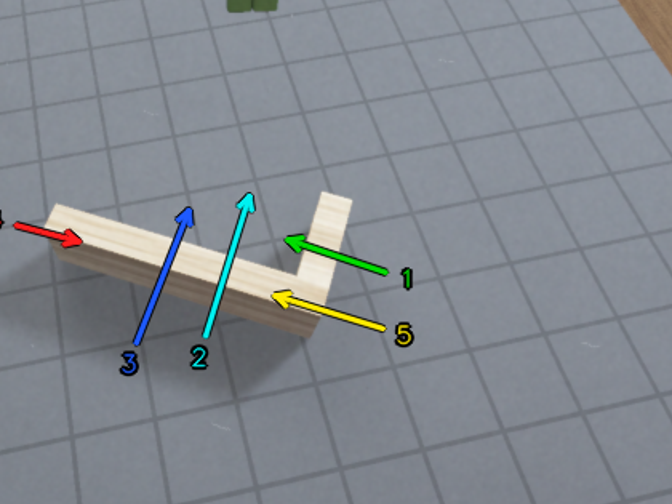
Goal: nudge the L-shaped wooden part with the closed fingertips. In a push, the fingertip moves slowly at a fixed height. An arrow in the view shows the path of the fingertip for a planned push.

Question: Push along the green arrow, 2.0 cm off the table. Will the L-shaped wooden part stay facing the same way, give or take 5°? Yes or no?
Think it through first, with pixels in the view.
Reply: The push goes from (385, 272) to (288, 239).
In the view, it goes mostly left.
The center of mass is at (219, 266).
The push's line passes above the center of mass.
Pushing left, above the center of mass, turns it counterclockwise.
Answer: No
